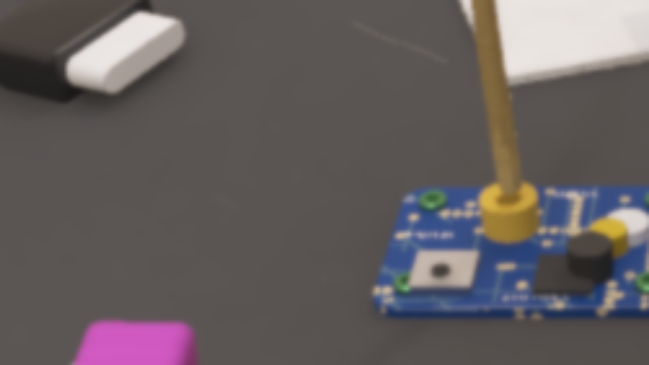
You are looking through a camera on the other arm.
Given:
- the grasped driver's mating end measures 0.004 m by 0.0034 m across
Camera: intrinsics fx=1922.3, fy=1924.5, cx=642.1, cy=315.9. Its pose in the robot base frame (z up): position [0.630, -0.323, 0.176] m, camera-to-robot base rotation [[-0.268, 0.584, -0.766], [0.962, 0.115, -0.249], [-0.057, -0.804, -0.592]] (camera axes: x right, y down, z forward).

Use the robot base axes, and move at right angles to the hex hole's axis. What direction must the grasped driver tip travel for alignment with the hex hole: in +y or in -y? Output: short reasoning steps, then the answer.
Move right ≈ -0.6 mm, along [-0.38, 0.92, 0.00]
Move away from the camera ≈ 2.6 mm, along [-0.92, -0.38, 0.00]
y: -0.6 × 0.92 + 2.6 × -0.38 = -1.5 mm
=> -y

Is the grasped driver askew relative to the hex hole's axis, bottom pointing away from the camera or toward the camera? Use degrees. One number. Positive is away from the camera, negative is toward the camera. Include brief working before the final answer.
If it were straight, the grasped driver would be seen about 58° from end-on
It's seen about 52° from end-on
Its top leans 58 - 52 = 6° toward the camera, so its bottom points away from the camera
=> 6

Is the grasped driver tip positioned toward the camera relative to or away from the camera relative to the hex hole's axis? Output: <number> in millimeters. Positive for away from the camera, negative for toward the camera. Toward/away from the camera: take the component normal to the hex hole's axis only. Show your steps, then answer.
Bottom at [510, 188], hex hole at [508, 197]
Gap along the axis ≈ 3.2 mm
Pushed straight in, it lands at [512, 205]
Its miss has a component of 8.5 px toward the camera
Scale that way ≈ 3.33 px/mm
Offset = 8.5 / 3.33 = 2.6 mm
=> -2.6

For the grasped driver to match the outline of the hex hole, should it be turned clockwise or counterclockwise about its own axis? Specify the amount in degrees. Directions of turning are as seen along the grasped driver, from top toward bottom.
Hard to tell from this view: probably between 11° clockwise and 36° counterclockwise. A closer look or another angle would help.

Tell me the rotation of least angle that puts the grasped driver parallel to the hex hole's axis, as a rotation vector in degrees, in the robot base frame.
[1, -6, 0]

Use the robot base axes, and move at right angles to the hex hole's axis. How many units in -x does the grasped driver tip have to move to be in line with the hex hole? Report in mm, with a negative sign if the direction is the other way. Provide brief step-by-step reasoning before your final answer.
Move right ≈ -0.6 mm, along [-0.38, 0.92, 0.00]
Move away from the camera ≈ 2.6 mm, along [-0.92, -0.38, 0.00]
x: -0.6 × -0.38 + 2.6 × -0.92 = -2.2 mm
=> 2.2

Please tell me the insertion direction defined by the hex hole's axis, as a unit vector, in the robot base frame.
[0.00, 0.00, -1.00]

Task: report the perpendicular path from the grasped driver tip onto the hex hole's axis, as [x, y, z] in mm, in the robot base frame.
[-2.1, -1.5, 0.0]

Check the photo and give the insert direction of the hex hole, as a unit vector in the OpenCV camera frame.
[0.06, 0.80, 0.59]

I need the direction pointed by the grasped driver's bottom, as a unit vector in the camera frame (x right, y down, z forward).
[0.07, 0.73, 0.68]

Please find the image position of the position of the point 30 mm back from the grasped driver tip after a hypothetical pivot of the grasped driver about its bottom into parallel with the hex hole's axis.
[491, 21]

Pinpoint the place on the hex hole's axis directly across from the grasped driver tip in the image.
[506, 180]
